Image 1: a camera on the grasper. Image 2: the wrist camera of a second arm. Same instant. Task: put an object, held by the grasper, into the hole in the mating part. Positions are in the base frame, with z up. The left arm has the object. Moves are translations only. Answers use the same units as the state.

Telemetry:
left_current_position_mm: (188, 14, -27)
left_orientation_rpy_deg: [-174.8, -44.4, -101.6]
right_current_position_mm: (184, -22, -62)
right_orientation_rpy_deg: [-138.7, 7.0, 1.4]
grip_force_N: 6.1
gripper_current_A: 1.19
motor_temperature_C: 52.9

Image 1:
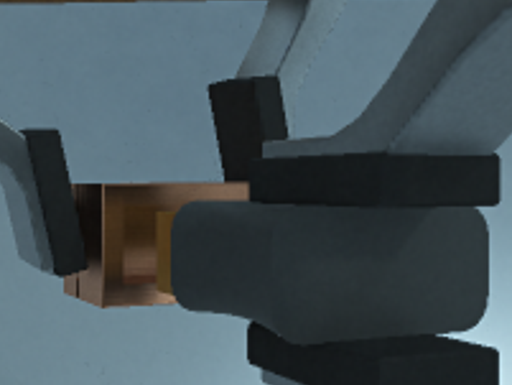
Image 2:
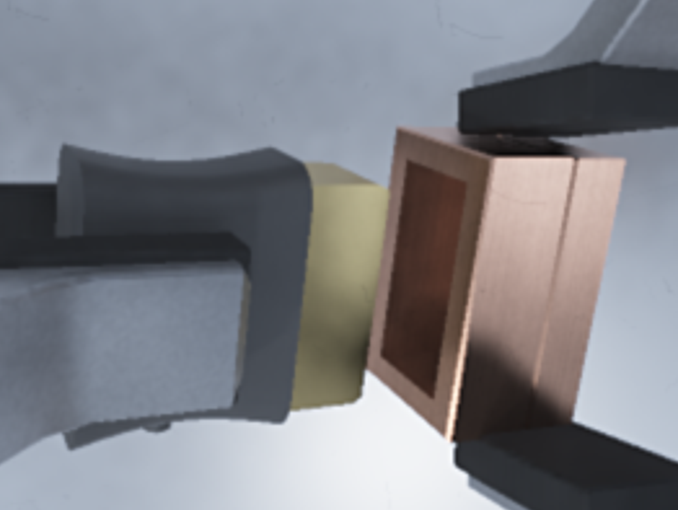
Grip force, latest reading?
6.1 N
